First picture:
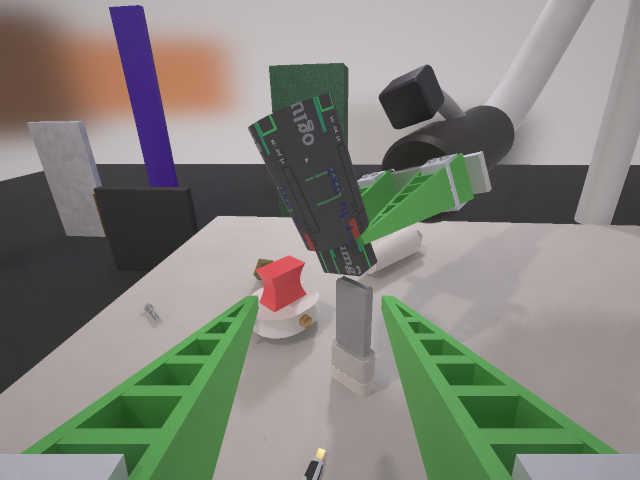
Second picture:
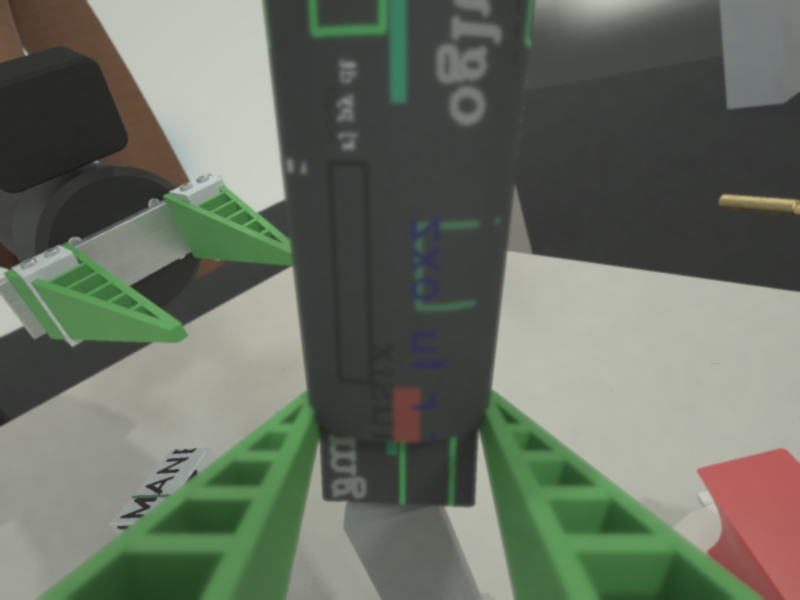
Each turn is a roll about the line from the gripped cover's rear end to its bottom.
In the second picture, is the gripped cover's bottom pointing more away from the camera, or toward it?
Away
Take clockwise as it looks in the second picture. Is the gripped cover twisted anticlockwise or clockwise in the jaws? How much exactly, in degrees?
4° clockwise
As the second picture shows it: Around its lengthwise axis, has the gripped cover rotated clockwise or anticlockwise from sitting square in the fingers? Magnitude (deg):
4° clockwise
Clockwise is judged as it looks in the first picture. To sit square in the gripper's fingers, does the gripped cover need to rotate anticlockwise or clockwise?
Anticlockwise
